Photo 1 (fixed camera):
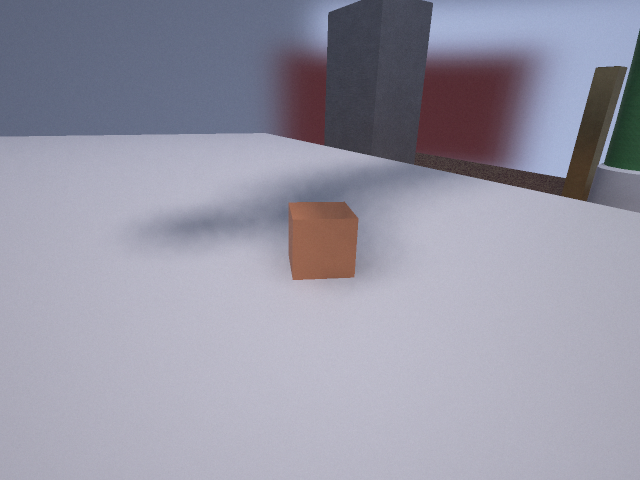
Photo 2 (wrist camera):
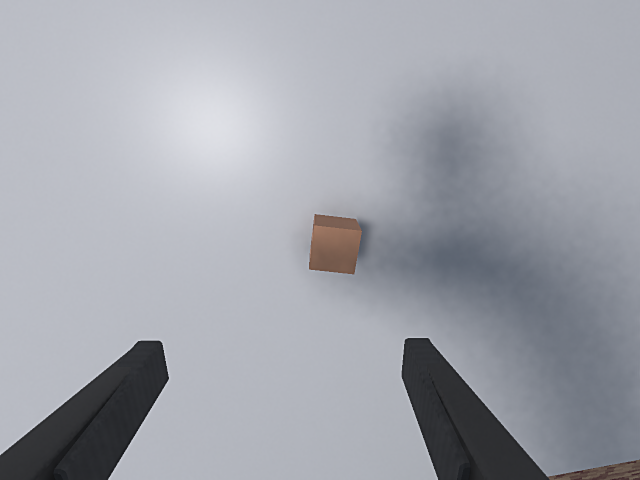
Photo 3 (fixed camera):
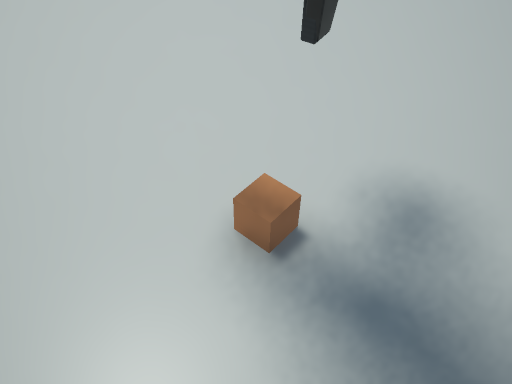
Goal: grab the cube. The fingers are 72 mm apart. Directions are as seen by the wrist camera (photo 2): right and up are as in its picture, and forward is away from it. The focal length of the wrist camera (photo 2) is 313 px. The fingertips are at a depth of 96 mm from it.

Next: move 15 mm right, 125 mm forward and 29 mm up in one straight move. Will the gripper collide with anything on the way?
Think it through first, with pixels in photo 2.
Path of the gripper's tip: (284, 359) to (325, 250)
Height above the table: 142 mm to 14 mm
Nothing is in the way.
Answer: No.

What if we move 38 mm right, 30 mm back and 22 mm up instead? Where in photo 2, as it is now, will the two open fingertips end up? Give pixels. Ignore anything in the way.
(279, 309) and (620, 306)

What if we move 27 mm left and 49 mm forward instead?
(159, 319) and (316, 318)

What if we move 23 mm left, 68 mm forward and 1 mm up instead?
(187, 308) and (324, 306)
